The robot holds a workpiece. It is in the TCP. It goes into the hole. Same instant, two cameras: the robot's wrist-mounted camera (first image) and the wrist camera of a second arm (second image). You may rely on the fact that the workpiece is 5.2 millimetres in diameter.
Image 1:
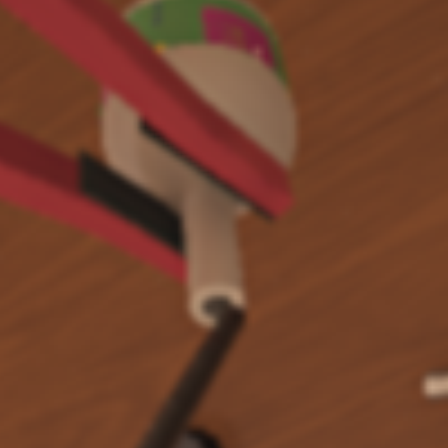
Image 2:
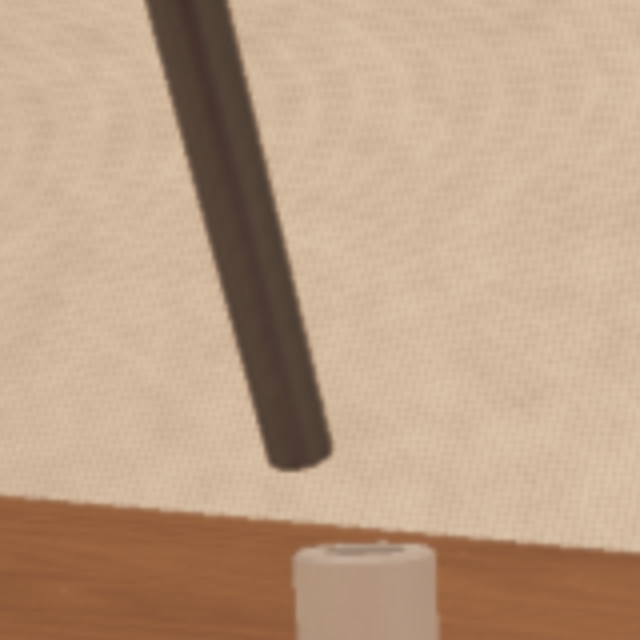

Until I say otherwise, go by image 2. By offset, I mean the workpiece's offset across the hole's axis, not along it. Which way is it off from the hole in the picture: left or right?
Left
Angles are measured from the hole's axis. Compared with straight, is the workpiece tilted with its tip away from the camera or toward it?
It's tilted with its tip away from the camera.
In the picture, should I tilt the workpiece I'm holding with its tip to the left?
Yes
